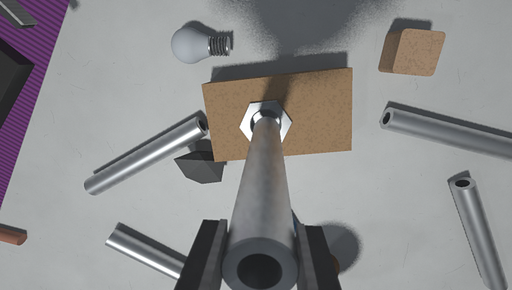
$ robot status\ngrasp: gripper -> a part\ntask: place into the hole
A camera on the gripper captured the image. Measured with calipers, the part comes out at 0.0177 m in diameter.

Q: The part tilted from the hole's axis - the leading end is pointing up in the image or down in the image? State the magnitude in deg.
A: 0°

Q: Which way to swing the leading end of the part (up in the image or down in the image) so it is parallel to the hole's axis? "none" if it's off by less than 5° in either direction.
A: none

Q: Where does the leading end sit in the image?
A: [266, 129]

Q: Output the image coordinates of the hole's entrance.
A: [265, 125]

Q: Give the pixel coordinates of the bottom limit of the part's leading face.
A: [266, 141]

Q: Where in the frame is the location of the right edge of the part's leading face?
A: [279, 129]

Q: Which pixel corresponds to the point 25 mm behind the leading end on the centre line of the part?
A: [266, 140]

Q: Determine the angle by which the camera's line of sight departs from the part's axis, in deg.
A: 15

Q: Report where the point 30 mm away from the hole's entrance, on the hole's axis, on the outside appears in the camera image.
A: [264, 136]

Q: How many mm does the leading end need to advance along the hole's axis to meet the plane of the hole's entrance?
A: Hard to tell from nearly end-on: about 0 to 15 mm. A side view would help.

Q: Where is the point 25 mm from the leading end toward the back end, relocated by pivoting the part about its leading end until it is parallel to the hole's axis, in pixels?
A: [266, 140]

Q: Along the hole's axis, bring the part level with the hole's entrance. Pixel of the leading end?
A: [266, 125]

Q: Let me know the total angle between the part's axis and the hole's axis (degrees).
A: 0
